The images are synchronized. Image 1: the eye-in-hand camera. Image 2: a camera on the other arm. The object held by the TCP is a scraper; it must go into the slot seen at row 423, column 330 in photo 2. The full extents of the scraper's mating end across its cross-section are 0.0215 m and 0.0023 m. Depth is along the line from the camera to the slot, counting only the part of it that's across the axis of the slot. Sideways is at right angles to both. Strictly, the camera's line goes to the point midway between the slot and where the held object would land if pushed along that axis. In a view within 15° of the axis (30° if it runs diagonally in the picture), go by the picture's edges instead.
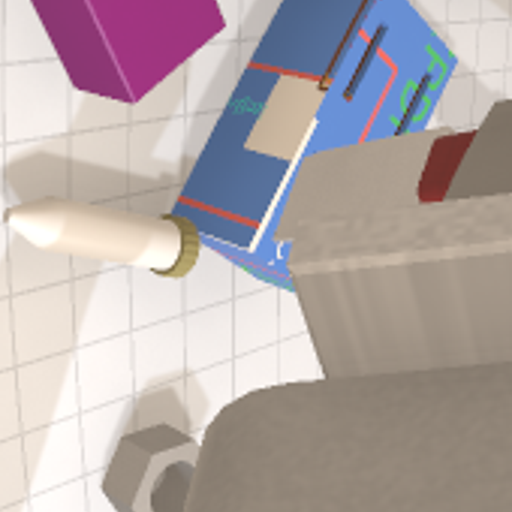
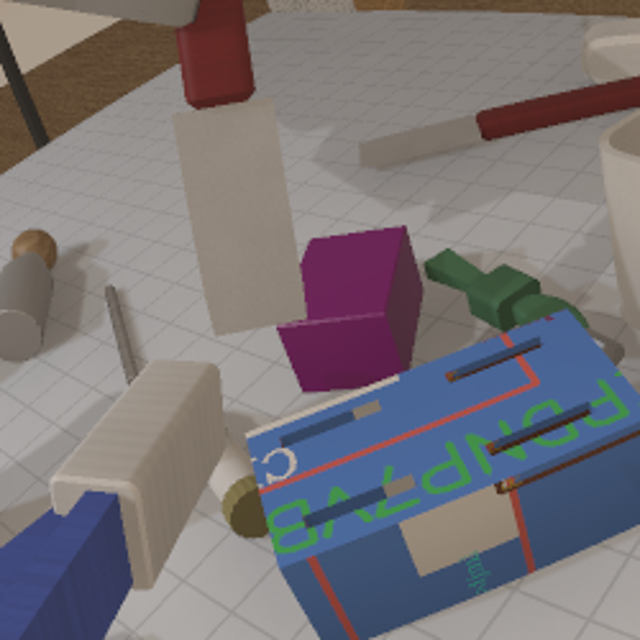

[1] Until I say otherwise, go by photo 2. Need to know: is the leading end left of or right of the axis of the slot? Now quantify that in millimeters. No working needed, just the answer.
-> 5.9 mm left

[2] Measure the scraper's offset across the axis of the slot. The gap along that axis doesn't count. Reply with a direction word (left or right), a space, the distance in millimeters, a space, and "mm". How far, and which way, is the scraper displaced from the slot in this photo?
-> left 5.9 mm

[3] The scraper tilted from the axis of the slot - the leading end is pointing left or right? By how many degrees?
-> 11° left

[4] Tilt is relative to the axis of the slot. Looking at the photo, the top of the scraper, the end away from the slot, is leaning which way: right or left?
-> right

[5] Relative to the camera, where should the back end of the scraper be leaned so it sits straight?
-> Toward the camera

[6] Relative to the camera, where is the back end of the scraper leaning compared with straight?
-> Away from the camera

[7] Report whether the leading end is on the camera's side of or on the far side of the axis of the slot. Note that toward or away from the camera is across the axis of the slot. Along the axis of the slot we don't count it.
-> Far side

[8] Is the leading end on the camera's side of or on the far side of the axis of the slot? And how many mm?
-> 19.7 mm to the far side
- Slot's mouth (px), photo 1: (298, 194)
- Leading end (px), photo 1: (290, 199)
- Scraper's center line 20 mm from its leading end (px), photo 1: (343, 191)
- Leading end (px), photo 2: (261, 327)
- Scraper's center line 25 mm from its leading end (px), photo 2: (240, 215)
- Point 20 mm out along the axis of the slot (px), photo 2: (301, 352)
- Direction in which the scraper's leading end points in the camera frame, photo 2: [0.13, 0.96, 0.26]
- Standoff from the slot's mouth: 16.6 mm
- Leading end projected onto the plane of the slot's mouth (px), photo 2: (284, 382)
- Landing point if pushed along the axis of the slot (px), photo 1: (240, 184)

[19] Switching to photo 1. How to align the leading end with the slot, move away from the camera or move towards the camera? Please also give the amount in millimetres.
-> 20.5 mm away

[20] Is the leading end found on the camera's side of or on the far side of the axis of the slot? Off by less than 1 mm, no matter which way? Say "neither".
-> Camera's side
